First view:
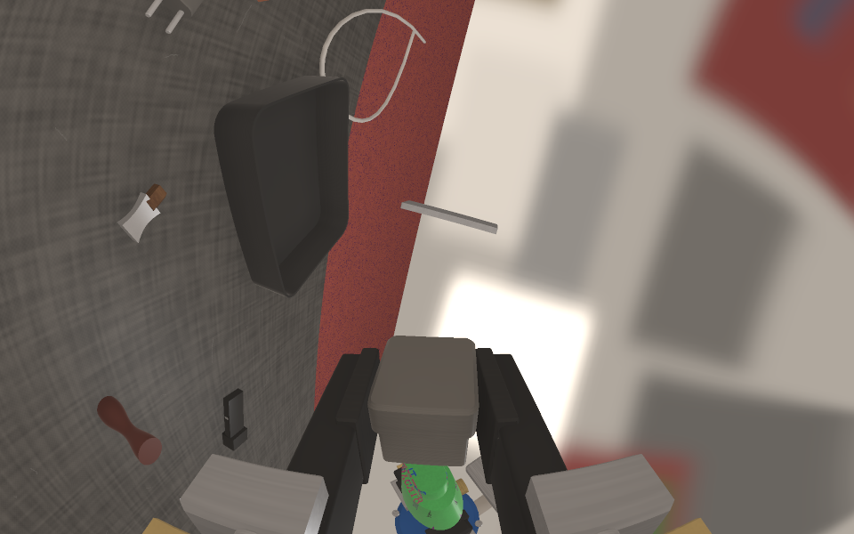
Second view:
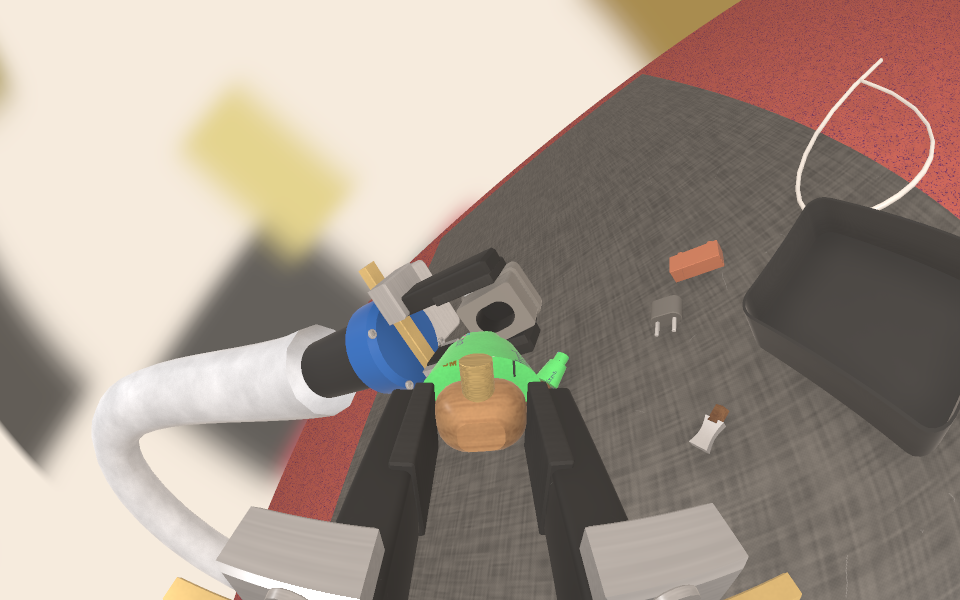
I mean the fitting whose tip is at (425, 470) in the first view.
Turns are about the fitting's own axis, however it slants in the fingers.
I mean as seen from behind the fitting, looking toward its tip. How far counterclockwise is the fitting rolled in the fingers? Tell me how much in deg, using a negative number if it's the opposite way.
4
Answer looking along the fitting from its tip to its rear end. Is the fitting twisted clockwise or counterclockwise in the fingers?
clockwise
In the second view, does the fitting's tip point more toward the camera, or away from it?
away
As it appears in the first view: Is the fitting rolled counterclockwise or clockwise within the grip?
clockwise
